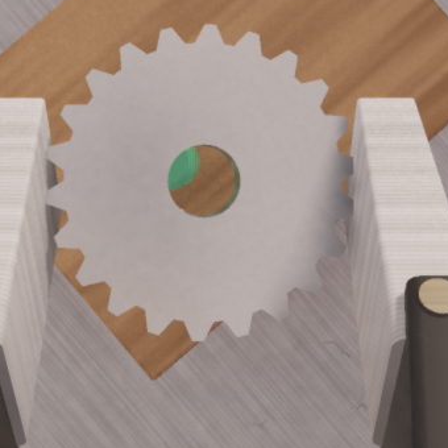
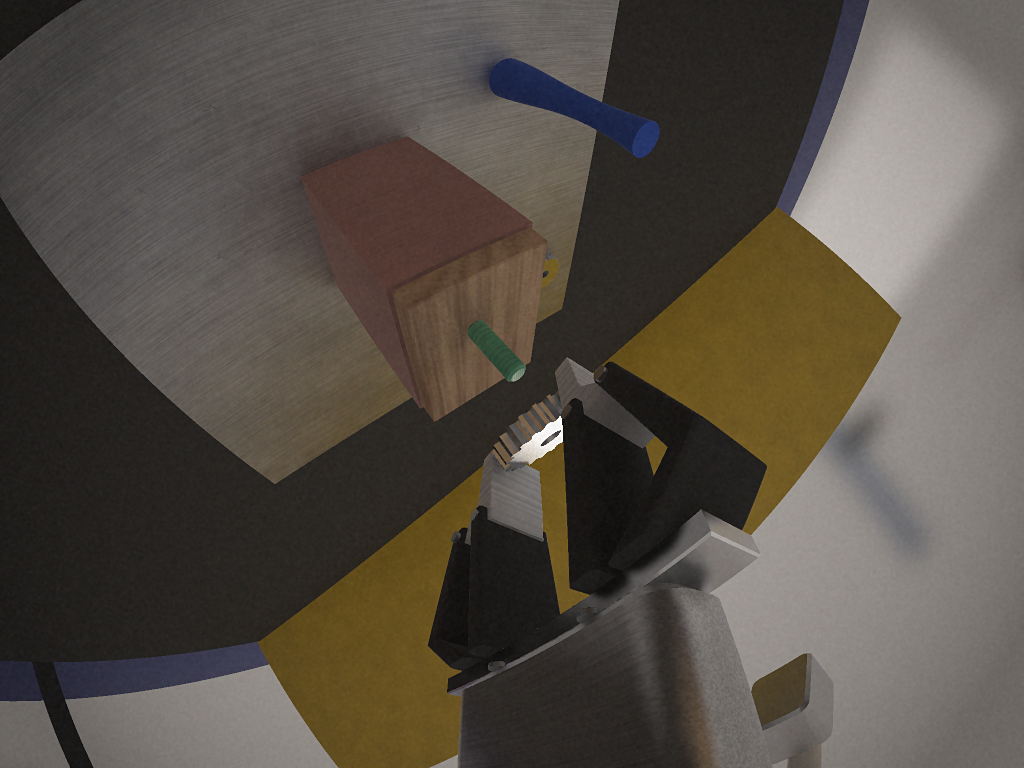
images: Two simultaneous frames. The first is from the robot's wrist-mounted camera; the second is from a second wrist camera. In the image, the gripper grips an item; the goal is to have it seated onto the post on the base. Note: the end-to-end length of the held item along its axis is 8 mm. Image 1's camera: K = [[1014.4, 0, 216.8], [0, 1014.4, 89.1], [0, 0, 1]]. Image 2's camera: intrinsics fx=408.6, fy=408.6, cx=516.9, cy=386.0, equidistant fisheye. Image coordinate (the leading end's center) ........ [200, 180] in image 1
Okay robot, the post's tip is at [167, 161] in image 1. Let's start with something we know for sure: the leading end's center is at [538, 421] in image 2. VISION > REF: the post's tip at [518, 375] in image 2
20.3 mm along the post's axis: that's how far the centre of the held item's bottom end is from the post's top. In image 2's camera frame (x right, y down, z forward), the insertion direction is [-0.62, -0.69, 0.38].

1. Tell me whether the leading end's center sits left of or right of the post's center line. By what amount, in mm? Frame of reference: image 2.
Left, 6.5 mm
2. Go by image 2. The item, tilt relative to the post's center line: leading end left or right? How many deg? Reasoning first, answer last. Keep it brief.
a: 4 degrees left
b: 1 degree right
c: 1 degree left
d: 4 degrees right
Leading end at [538, 421]
10 mm back along its center line: [553, 441]
If it were straight, that would be at [554, 440]
The difference has a component of 1.7 px left
At about 2.61 px/mm, that's 1.7 / 2.61 = 0.7 mm
Its tail end leans asin(0.7 / 10) = 4° that way, so its leading end points right
Final answer: d
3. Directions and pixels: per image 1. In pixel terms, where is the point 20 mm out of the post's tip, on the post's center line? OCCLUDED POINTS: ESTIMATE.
[160, 160]
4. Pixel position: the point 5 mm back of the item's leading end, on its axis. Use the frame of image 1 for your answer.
[202, 180]
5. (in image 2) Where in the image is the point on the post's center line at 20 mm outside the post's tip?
[550, 409]
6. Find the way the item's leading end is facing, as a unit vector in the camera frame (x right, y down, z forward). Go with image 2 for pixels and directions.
[-0.57, -0.74, 0.35]
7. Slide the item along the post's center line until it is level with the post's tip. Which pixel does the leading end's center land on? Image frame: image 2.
[506, 385]
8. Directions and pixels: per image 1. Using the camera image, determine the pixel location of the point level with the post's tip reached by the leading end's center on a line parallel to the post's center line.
[202, 178]
